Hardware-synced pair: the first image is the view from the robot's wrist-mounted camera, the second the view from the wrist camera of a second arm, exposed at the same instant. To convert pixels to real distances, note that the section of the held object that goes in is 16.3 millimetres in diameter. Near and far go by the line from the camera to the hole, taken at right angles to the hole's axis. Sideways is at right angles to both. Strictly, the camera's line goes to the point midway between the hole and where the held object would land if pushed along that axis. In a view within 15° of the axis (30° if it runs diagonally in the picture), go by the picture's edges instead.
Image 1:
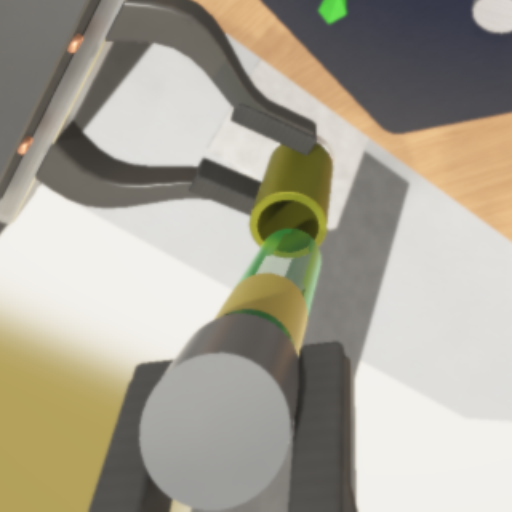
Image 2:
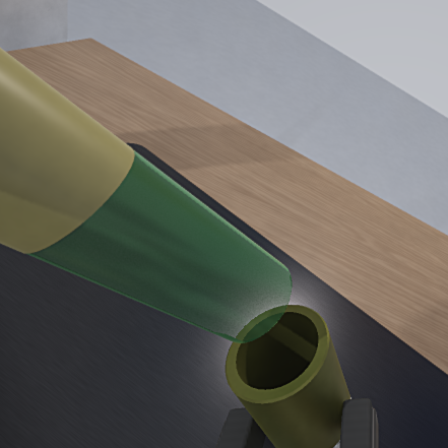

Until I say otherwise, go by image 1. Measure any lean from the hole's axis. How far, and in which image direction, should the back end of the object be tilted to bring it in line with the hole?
4° to the right

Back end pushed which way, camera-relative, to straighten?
Away from the camera.

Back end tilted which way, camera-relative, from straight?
Toward the camera.

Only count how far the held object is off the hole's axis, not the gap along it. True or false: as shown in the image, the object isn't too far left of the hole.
True
